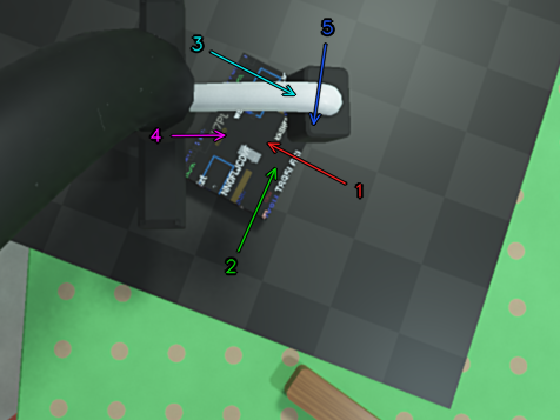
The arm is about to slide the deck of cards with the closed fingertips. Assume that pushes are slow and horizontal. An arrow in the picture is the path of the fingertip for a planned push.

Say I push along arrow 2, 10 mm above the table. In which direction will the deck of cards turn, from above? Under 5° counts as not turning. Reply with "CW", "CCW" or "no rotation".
CCW
